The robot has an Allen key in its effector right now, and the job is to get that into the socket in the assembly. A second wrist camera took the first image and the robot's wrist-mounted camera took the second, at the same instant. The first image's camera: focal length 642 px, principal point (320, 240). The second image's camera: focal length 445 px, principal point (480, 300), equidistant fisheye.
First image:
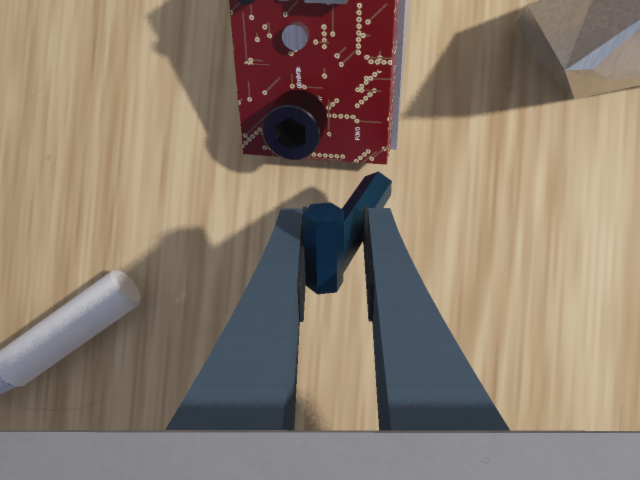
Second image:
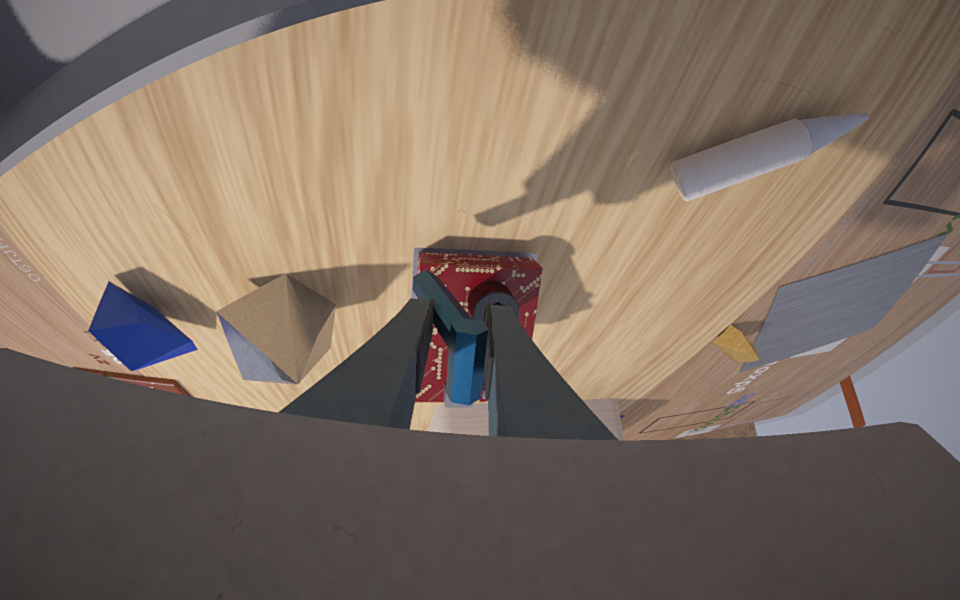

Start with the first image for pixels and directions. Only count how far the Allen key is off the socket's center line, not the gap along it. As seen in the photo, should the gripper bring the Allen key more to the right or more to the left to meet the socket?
It should bring it more to the left.
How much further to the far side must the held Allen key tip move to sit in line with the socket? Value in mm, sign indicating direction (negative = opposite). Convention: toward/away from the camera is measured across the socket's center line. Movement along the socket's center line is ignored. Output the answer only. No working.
-3.6
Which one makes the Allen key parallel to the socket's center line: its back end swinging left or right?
right
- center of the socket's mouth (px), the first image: (290, 133)
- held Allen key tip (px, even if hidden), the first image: (378, 184)
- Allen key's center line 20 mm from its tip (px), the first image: (354, 222)
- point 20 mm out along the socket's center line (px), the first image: (272, 168)
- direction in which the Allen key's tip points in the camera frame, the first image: [0.37, -0.52, 0.77]
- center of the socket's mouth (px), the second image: (496, 314)
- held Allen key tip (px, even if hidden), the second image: (424, 282)
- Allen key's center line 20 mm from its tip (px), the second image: (442, 308)
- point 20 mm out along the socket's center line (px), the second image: (510, 342)
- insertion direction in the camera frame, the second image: [-0.17, -0.37, 0.91]
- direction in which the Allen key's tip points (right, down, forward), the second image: [-0.35, -0.38, 0.86]
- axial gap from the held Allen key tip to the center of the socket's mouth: 3.2 mm
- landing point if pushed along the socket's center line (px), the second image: (424, 278)
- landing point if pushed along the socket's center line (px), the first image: (379, 179)
